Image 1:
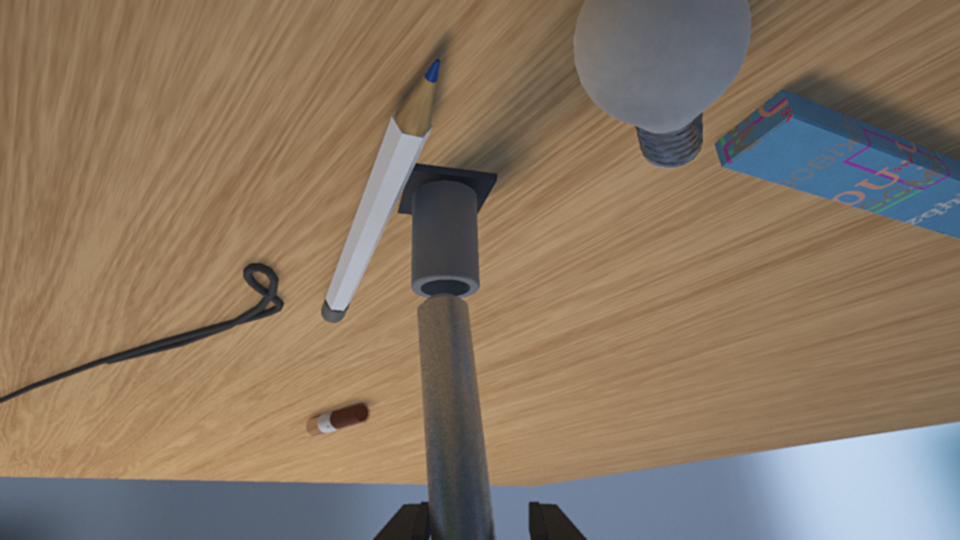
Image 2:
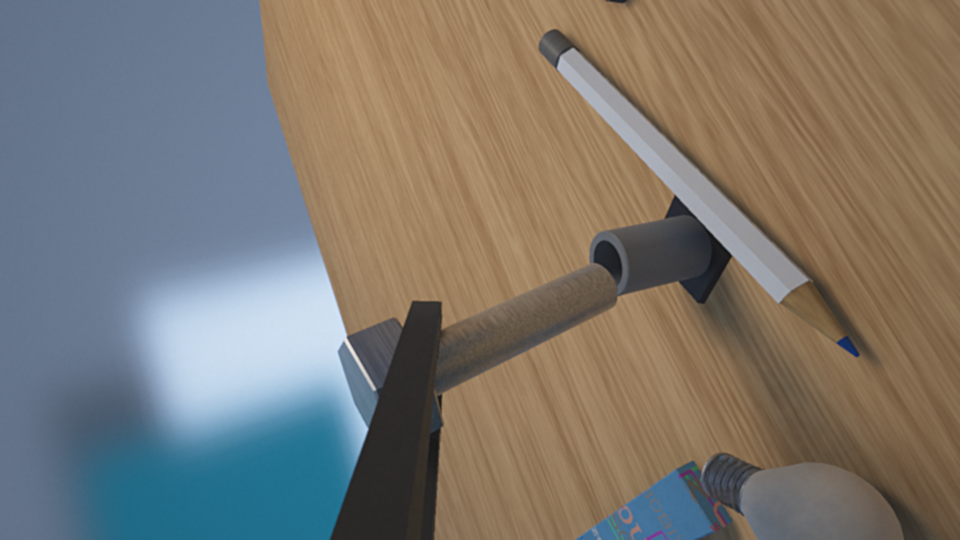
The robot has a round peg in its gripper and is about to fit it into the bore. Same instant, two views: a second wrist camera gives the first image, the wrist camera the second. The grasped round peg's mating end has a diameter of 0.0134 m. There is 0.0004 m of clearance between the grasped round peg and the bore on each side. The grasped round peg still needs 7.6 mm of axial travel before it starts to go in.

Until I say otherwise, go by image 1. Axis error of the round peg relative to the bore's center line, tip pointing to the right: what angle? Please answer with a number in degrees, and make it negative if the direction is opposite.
-4

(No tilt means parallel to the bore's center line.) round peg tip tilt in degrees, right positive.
-4

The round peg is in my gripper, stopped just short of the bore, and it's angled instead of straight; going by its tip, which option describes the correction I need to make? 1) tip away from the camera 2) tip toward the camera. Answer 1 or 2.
2

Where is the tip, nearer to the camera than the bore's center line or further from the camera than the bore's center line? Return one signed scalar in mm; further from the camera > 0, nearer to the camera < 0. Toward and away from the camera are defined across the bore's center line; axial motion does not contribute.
-9.7

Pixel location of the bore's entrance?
(445, 288)

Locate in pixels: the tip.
(442, 302)

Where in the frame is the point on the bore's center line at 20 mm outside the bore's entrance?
(446, 358)

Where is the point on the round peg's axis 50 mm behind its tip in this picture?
(460, 508)

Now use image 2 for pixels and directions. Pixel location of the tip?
(604, 283)

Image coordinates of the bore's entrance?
(607, 264)

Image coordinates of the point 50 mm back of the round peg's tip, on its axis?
(445, 359)

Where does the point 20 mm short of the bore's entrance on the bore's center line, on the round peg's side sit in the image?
(547, 277)

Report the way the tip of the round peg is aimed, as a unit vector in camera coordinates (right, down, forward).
[0.84, -0.33, 0.43]

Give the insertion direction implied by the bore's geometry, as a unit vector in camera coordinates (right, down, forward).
[0.92, -0.19, 0.34]

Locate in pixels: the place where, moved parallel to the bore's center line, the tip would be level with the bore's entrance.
(628, 278)

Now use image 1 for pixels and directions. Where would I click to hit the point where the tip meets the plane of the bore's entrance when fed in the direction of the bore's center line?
(441, 275)

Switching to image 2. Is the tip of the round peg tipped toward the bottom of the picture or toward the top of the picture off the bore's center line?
up

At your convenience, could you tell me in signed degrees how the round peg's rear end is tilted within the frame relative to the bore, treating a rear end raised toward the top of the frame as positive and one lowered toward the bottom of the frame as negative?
-9°

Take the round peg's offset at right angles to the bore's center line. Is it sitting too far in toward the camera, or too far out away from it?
Too far in toward the camera

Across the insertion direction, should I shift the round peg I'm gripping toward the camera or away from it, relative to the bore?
I should shift it away from the camera.
